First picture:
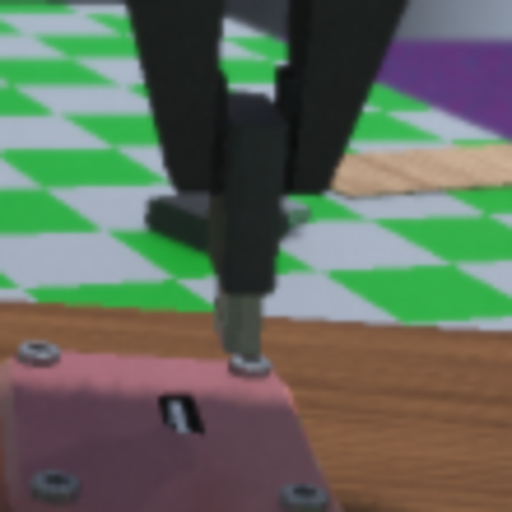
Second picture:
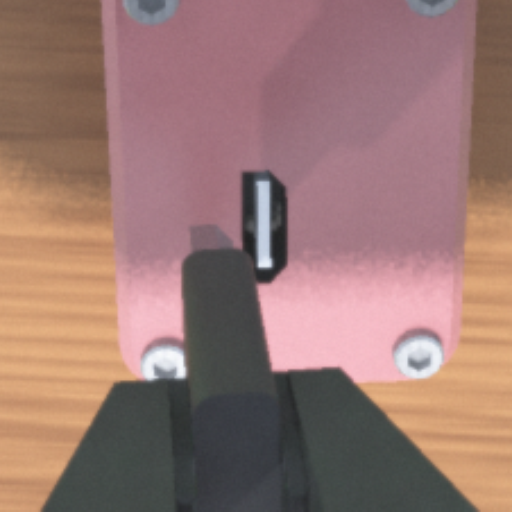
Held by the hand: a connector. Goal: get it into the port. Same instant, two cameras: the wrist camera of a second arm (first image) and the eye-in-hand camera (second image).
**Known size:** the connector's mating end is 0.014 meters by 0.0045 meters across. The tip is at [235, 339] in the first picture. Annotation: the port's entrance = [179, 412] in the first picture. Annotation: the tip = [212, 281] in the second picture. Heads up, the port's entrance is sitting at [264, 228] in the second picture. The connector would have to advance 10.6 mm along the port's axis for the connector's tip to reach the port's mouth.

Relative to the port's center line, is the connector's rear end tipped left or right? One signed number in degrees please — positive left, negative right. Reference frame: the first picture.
2.7
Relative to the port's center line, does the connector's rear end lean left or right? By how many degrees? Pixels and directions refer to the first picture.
2.7 degrees left
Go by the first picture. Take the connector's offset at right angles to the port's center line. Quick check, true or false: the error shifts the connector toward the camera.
False
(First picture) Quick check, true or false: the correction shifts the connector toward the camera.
True
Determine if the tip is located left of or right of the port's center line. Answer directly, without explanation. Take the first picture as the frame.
Right
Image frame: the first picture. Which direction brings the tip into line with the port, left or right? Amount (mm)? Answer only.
6.2 mm left
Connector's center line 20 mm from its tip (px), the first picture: [244, 191]
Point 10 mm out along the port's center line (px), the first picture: [187, 341]
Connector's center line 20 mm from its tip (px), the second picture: [227, 406]
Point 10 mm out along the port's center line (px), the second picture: [270, 277]
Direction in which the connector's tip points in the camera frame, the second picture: [-0.08, -0.32, 0.95]
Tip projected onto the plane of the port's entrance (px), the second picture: [209, 228]
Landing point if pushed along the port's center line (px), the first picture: [226, 415]
